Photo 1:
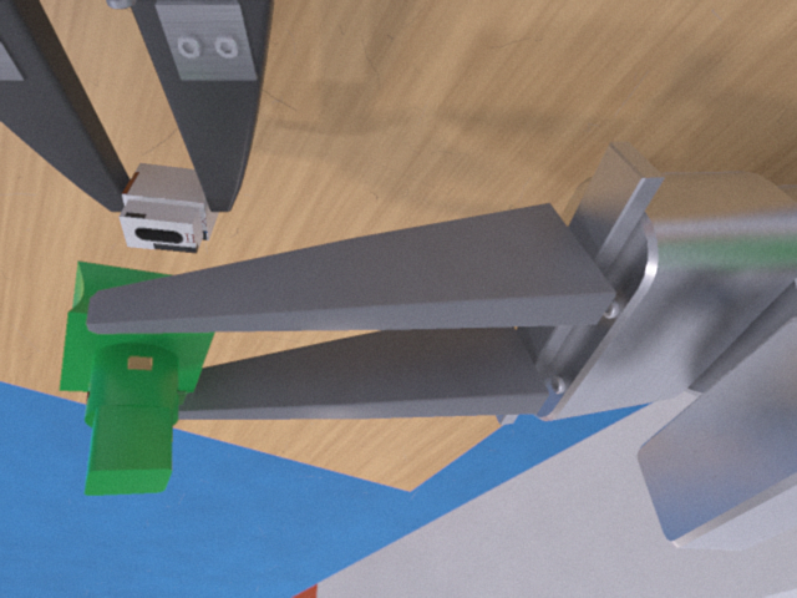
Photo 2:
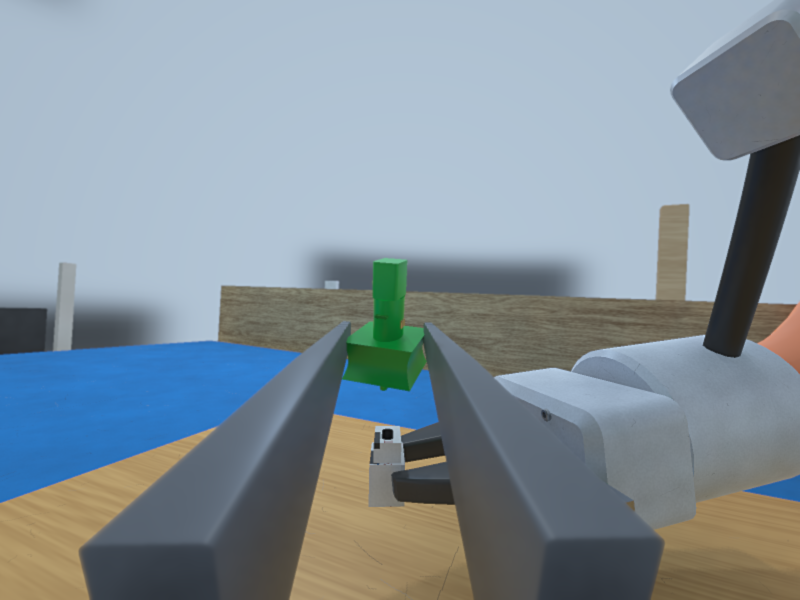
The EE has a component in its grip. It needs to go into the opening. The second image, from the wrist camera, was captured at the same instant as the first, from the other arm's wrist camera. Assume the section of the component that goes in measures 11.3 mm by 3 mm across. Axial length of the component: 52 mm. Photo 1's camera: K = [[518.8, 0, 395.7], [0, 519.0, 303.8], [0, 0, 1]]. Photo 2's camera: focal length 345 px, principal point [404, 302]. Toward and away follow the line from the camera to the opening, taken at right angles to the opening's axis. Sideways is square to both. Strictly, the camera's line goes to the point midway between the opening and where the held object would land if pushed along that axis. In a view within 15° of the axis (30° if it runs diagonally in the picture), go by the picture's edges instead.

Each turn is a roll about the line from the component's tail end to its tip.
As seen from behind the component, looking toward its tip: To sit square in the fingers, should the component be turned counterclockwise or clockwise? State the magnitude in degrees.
18 degrees counterclockwise

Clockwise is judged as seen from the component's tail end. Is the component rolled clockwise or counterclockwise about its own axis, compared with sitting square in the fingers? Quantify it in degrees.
18 degrees clockwise

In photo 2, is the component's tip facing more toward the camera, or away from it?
away
